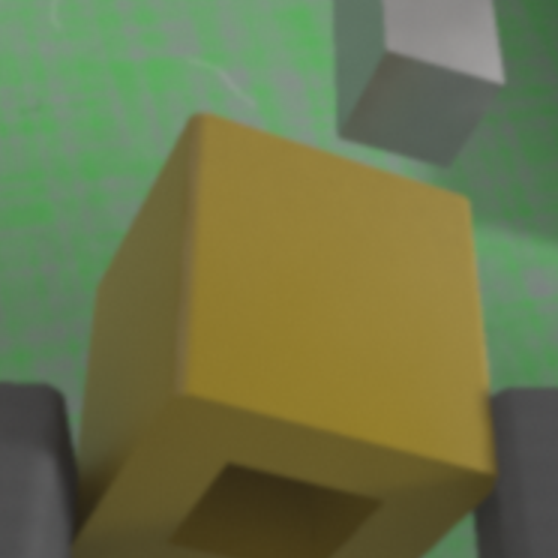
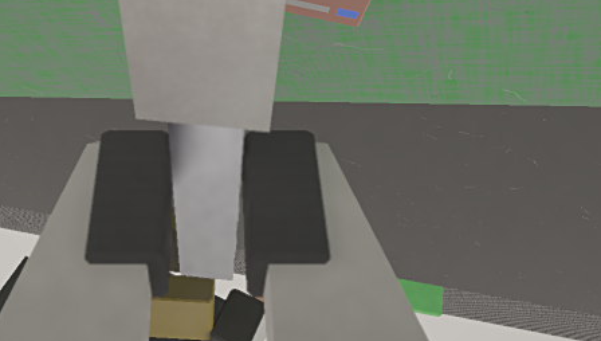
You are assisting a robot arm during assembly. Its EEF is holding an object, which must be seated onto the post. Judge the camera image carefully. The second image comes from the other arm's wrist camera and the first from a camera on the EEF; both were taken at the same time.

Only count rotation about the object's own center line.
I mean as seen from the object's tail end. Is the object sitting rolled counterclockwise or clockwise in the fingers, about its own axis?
clockwise
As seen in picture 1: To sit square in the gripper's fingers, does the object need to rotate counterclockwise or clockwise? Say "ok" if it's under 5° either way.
counterclockwise
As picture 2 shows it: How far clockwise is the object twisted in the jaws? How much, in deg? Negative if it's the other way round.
-24
